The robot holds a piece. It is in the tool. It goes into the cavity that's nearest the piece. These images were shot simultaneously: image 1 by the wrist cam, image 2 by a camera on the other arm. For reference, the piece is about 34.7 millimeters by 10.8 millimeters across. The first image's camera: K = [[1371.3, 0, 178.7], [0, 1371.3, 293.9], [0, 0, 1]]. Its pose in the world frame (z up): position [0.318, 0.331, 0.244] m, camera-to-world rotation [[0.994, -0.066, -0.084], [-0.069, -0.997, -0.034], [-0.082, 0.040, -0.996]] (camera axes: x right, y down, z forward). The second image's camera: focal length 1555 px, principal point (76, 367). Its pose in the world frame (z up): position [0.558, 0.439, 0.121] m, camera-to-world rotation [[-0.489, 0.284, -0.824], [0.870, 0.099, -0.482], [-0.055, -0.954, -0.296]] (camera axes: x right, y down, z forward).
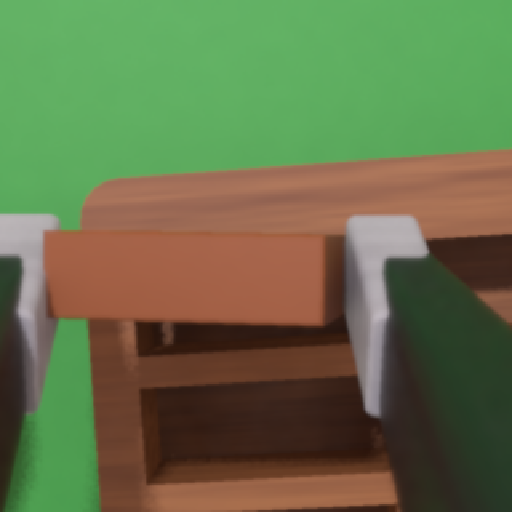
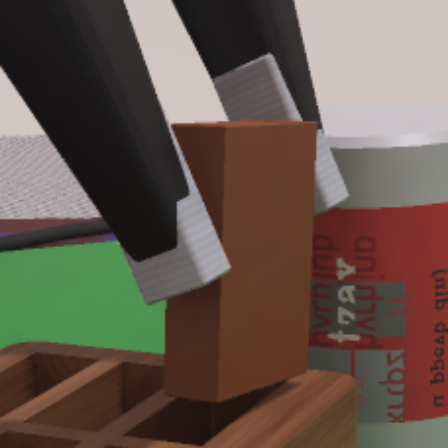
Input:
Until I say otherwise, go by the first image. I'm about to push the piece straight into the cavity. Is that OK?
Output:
No. Tilt the piece's tail end 7.4° to the right, pivoting on its leading end. Twist it 4.9° anticlockwise, as seen from its tail end. Shift the piece 2.0 mm to the right and 5.2 mm toward the bottom of the picture. Then slide it straight in.
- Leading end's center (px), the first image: (244, 267)
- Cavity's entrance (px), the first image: (257, 300)
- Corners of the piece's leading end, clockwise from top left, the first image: (135, 231), (357, 234), (356, 305), (134, 300)
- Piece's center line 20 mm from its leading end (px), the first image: (220, 271)
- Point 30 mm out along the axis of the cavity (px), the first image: (252, 309)
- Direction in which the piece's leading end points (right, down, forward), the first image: [0.21, -0.04, 0.98]
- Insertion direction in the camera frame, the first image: [0.08, -0.04, 1.00]
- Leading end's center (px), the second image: (238, 384)
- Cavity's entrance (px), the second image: (208, 406)
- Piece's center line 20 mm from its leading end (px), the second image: (241, 276)
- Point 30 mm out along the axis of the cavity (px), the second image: (203, 248)
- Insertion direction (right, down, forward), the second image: [0.06, 0.95, 0.30]
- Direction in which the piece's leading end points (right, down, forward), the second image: [-0.01, 0.98, 0.19]
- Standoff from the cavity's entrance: 4.4 mm
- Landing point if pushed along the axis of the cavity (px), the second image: (238, 406)
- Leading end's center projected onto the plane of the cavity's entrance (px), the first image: (245, 267)

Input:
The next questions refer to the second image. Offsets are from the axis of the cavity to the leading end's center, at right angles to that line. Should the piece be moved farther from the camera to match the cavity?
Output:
Yes

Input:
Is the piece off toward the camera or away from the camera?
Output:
toward the camera
